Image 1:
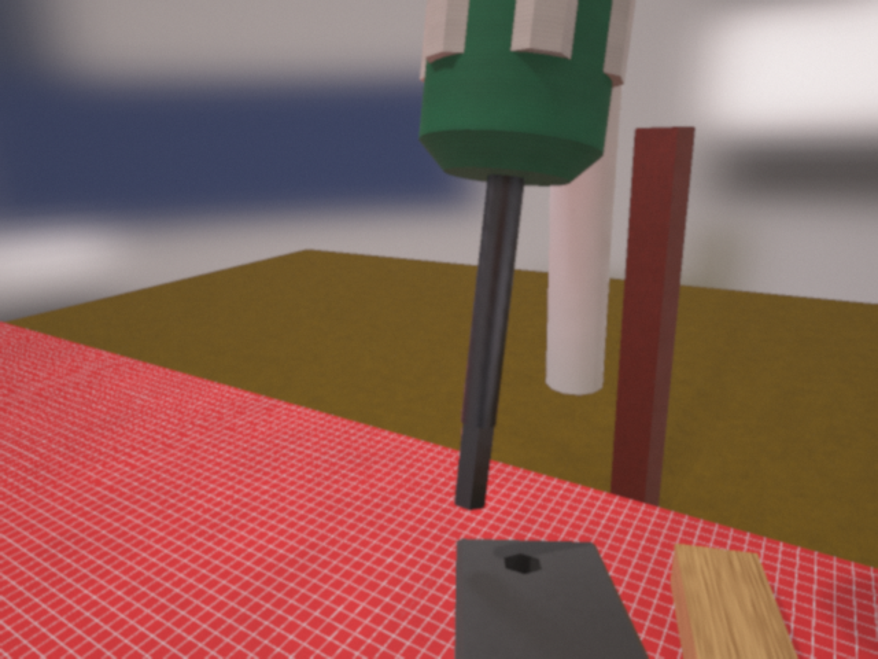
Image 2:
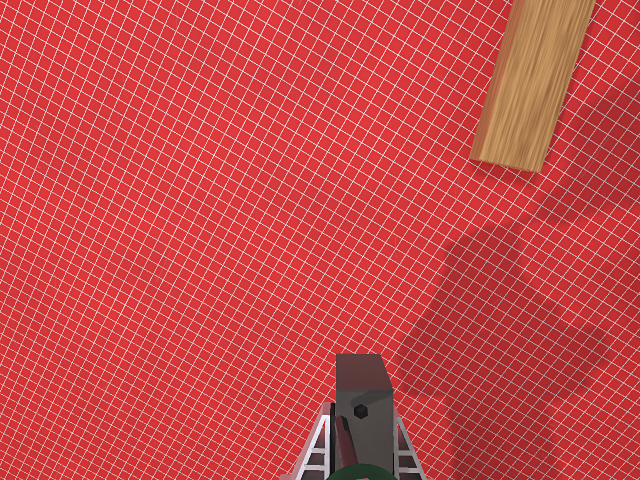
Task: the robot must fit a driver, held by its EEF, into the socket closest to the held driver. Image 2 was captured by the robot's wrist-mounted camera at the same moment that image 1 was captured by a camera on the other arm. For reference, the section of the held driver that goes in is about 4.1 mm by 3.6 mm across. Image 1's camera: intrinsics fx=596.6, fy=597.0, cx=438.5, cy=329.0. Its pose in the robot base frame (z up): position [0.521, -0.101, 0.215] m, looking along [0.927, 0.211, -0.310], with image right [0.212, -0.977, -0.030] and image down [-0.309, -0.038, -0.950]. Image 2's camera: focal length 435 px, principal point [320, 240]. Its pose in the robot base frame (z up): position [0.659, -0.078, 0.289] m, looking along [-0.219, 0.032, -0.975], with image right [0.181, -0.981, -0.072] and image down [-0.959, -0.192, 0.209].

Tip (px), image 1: [469, 504]
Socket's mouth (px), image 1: [522, 563]
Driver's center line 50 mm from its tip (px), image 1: [519, 59]
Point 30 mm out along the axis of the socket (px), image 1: [530, 313]
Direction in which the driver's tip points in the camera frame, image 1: [-0.10, 0.99, 0.14]
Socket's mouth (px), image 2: [361, 411]
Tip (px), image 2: [340, 421]
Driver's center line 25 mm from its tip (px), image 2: [351, 468]
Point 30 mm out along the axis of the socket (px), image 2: [368, 461]
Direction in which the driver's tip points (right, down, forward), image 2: [-0.05, -0.03, 1.00]
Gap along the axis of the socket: 7 mm
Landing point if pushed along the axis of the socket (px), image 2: [340, 411]
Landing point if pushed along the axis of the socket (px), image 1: [468, 562]
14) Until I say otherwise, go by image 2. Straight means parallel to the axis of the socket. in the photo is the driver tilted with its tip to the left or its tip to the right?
left
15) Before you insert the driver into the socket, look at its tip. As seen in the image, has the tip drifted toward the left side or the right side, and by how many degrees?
The left side, 5 degrees
